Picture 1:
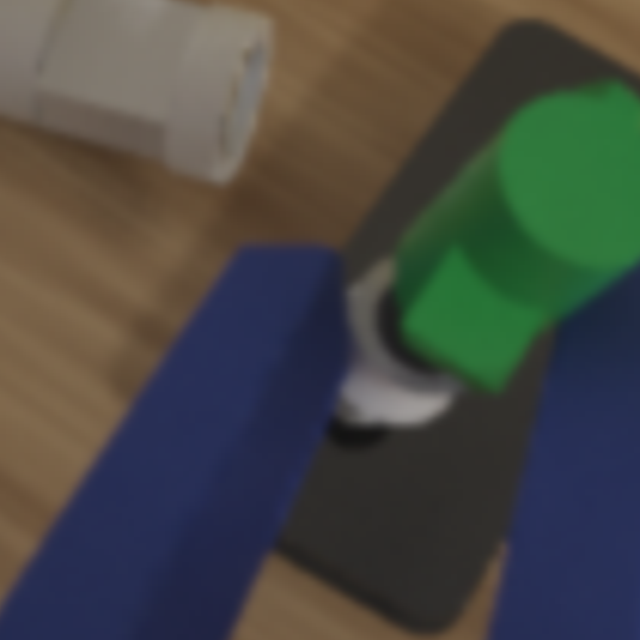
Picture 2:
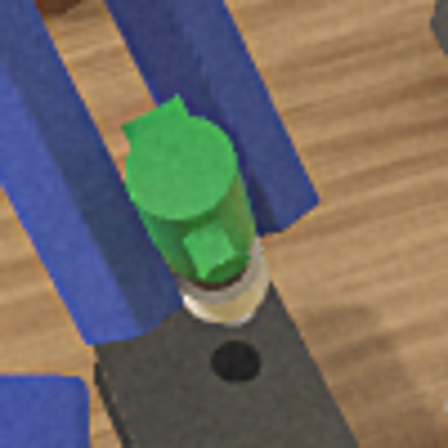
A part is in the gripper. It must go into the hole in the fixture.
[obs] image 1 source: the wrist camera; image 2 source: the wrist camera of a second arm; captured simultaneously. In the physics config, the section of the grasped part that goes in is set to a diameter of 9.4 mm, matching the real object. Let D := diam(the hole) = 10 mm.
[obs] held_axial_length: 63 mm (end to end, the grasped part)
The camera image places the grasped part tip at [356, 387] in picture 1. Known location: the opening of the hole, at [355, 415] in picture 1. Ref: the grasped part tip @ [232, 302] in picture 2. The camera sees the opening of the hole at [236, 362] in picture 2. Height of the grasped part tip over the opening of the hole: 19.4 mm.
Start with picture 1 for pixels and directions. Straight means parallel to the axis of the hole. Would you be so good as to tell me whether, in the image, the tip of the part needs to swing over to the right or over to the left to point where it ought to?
It needs to swing 17° over to the right.
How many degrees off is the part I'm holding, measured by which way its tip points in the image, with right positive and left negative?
-17°
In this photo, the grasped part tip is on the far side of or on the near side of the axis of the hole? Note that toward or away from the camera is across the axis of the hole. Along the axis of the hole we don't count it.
near side
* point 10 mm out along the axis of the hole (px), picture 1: [357, 390]
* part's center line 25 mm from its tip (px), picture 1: [429, 320]
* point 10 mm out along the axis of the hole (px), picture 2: [239, 336]
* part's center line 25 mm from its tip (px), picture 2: [214, 256]
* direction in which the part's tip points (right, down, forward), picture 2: [0.25, 0.29, 0.93]
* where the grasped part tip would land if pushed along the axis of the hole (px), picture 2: [225, 353]
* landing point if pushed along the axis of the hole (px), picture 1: [352, 434]
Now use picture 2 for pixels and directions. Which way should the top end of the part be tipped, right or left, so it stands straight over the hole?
It should be tipped right.
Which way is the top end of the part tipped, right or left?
It's tipped left.
